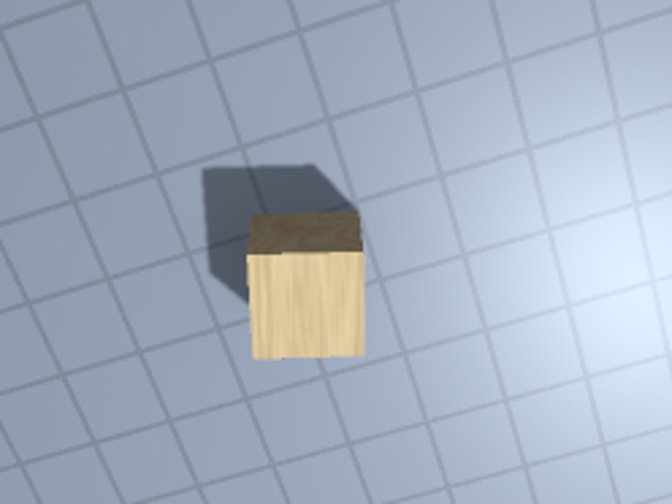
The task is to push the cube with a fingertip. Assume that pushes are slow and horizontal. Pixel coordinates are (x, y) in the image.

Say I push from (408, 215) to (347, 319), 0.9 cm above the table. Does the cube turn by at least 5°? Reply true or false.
true
